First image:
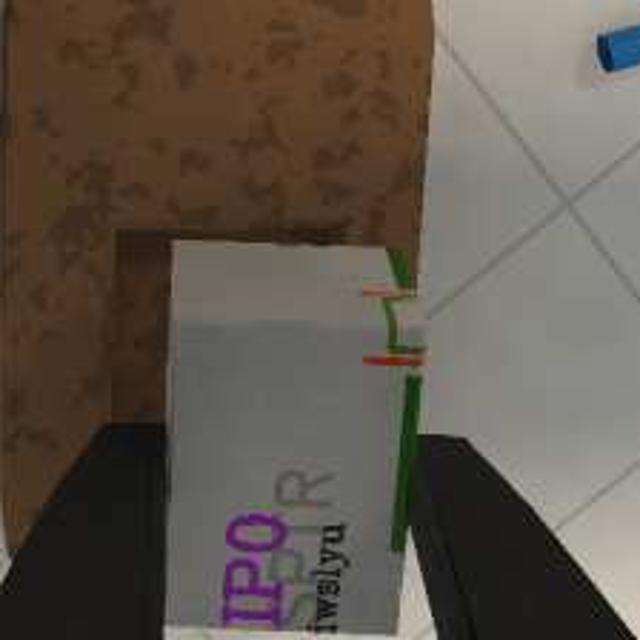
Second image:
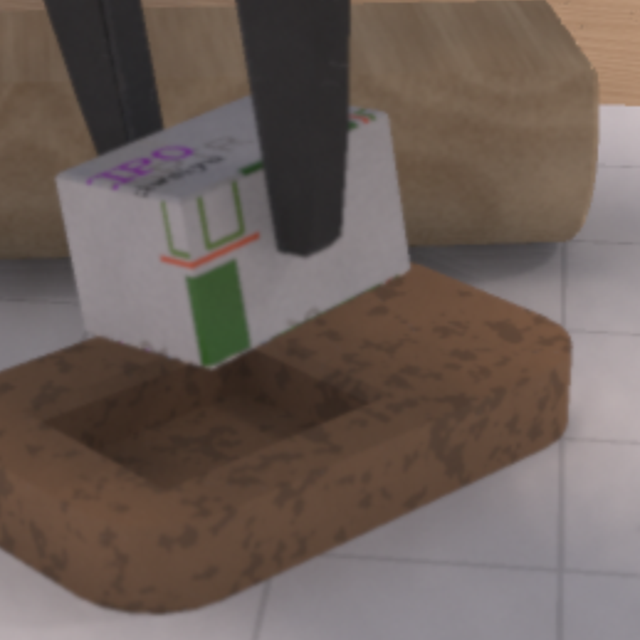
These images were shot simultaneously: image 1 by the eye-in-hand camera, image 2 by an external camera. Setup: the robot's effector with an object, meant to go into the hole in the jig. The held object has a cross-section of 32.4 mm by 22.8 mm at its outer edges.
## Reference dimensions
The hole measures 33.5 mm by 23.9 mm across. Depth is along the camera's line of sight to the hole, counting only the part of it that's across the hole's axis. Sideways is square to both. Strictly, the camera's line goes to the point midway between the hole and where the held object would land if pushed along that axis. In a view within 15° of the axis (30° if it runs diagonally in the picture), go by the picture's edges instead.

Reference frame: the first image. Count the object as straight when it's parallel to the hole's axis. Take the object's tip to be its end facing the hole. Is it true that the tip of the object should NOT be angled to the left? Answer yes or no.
no
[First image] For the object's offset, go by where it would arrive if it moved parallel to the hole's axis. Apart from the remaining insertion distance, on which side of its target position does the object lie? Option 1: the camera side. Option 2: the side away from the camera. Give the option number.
1
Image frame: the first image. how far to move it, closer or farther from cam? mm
farther, 1.6 mm
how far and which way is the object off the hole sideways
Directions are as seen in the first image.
4.8 mm right
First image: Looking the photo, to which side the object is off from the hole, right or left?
Right
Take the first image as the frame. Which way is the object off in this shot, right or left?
It's off to the right.
